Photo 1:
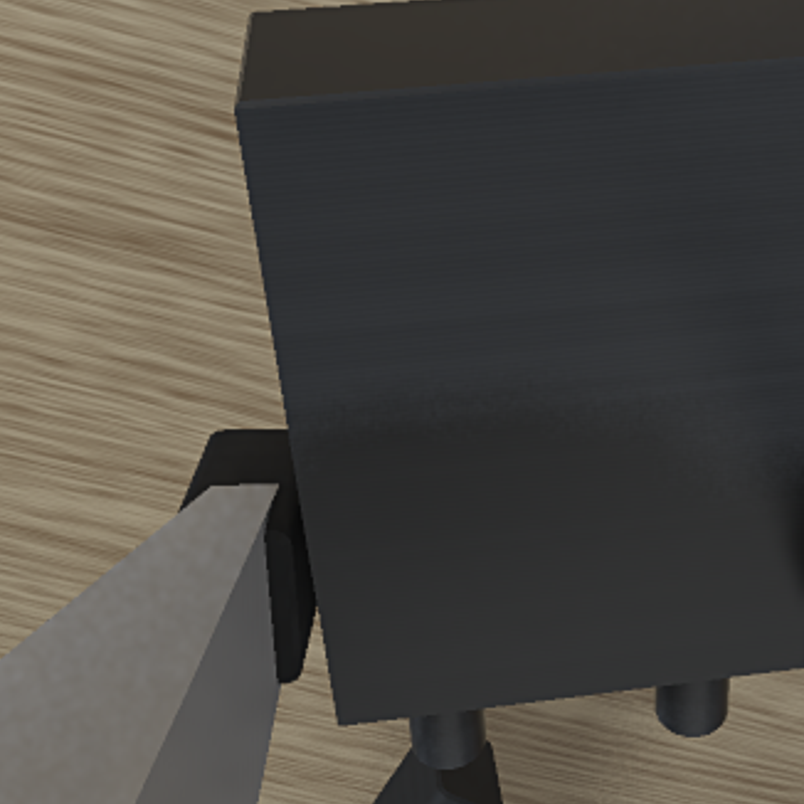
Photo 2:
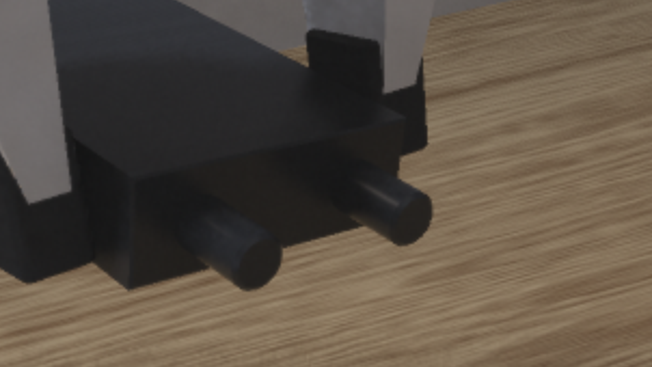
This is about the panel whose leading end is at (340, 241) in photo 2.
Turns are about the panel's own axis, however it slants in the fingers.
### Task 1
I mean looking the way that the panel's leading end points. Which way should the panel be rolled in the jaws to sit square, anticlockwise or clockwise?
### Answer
clockwise
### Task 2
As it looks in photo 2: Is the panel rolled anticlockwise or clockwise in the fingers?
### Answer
clockwise
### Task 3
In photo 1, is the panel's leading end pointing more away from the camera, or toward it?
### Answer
away
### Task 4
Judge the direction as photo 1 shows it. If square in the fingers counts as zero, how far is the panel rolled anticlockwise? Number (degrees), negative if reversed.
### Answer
6
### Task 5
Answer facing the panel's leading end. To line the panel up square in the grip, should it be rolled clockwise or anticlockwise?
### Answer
anticlockwise
